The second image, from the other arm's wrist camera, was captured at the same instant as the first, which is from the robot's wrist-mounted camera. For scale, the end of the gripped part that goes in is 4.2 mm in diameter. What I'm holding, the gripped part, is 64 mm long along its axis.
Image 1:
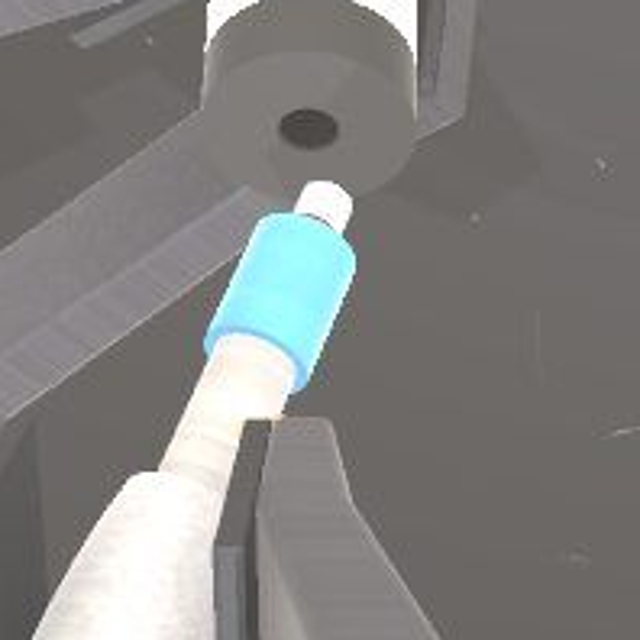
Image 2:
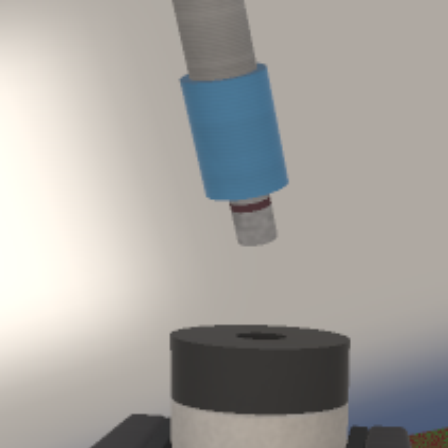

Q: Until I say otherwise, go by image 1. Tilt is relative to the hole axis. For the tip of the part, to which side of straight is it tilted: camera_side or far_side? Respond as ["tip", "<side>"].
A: ["tip", "camera_side"]
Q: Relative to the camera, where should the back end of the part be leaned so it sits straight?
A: Toward the camera
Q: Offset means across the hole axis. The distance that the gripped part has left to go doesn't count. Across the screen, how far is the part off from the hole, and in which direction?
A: 1.9 mm to the right
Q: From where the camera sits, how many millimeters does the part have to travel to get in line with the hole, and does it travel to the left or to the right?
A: 1.9 mm, to the left
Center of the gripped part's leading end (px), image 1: (328, 198)
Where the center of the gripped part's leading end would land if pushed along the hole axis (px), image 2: (257, 331)
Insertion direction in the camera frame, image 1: [0.00, -0.88, 0.48]
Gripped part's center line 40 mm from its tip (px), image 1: (144, 612)
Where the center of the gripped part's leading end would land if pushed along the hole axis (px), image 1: (331, 109)
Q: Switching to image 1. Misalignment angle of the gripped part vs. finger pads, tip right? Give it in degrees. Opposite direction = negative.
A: +18
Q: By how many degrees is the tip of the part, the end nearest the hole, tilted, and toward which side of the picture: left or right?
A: 18° to the right
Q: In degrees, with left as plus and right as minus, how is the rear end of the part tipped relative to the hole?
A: +18°
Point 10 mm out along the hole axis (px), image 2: (262, 238)
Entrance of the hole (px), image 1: (308, 130)
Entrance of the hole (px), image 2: (261, 336)
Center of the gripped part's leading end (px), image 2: (258, 239)
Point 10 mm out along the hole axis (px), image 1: (305, 222)
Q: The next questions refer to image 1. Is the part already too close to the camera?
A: Yes
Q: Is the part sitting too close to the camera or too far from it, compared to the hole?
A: Too close
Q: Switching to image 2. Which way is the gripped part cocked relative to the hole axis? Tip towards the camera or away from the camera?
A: Away
